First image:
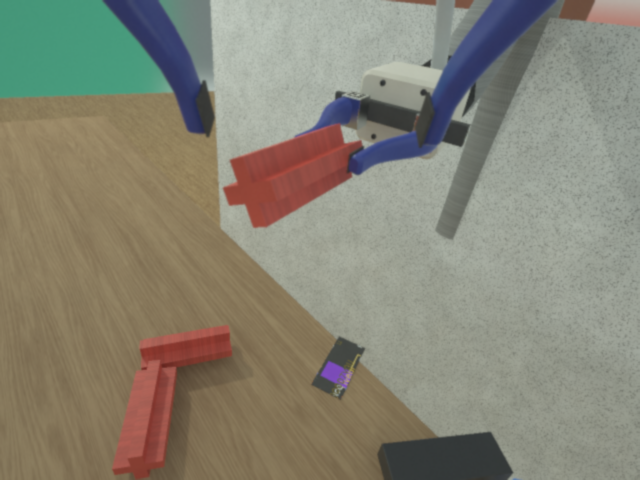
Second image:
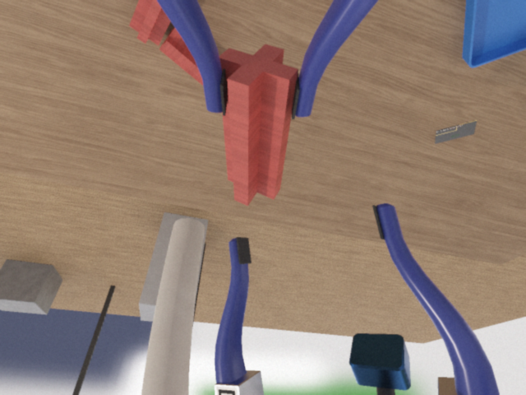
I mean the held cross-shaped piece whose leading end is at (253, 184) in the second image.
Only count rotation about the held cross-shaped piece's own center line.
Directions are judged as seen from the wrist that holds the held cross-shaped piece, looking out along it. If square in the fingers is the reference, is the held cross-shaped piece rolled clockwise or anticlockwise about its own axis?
clockwise

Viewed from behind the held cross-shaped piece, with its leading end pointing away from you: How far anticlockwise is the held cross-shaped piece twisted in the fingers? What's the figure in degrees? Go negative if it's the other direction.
-26
